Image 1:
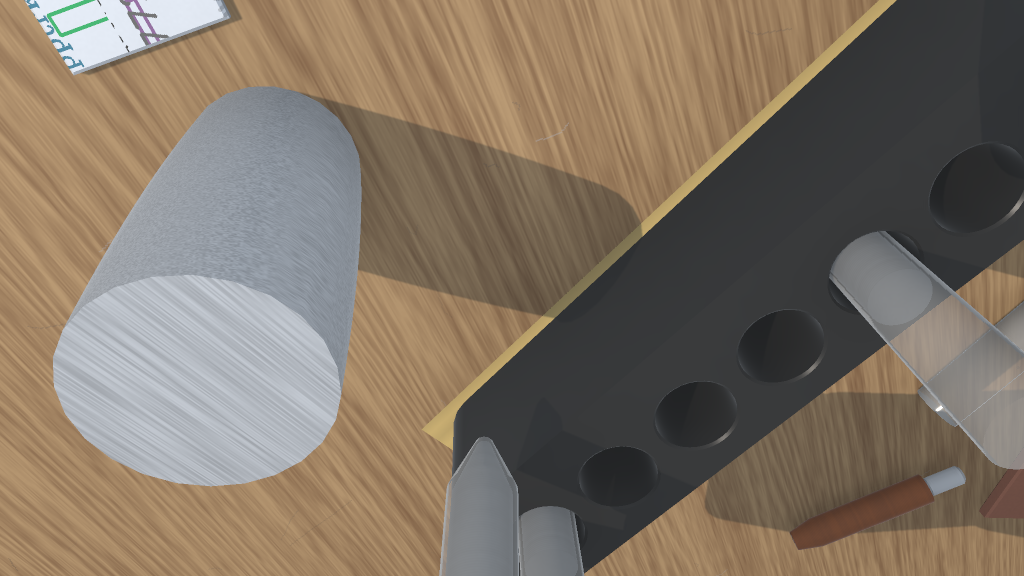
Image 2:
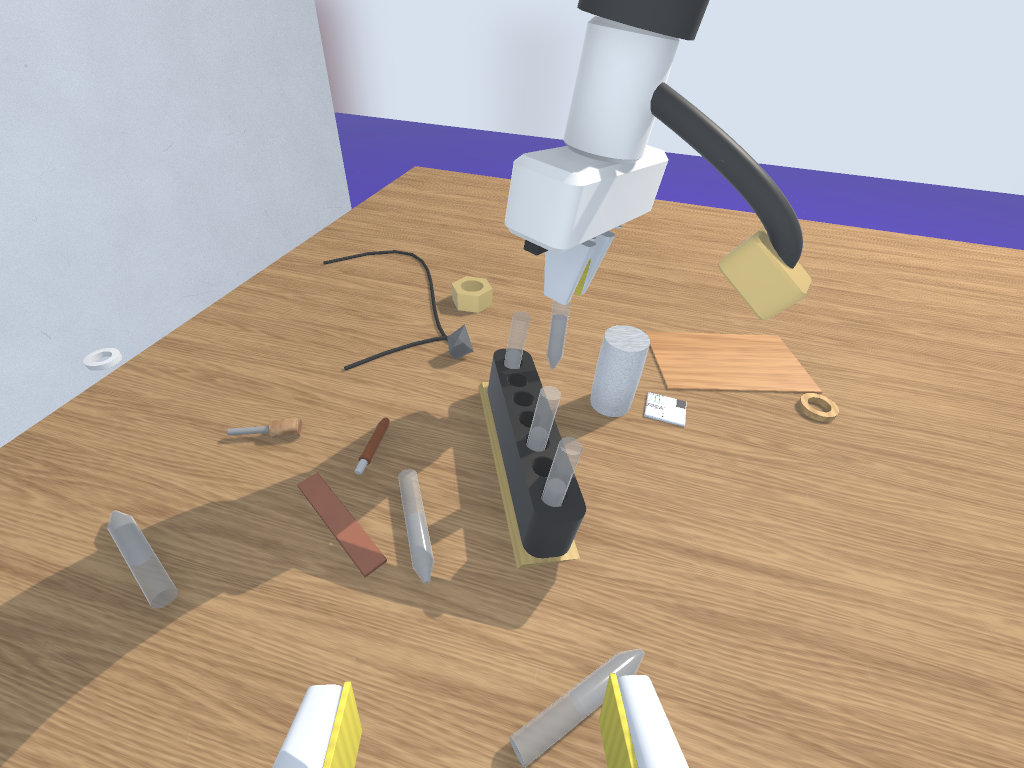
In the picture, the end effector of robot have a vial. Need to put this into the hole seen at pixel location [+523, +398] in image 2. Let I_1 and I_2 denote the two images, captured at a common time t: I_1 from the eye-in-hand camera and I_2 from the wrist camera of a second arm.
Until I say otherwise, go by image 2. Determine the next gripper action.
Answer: Swing the vial's tail end 6 degrees right and 6 degrees closer to the camera, pivoting on its leading end. Shift the vial 16 mm left and 38 mm closer to the camera. Then guide it straight in.
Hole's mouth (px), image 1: (696, 416)
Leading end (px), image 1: (484, 442)
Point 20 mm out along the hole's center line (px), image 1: (726, 489)
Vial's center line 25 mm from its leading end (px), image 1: (479, 559)
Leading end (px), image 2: (552, 368)
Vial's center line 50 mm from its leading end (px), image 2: (560, 309)
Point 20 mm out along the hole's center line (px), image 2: (528, 377)
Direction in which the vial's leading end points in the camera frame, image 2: [-0.07, 0.84, 0.55]
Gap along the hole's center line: 4 mm
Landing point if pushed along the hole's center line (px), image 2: (551, 372)
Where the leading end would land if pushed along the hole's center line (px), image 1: (484, 429)
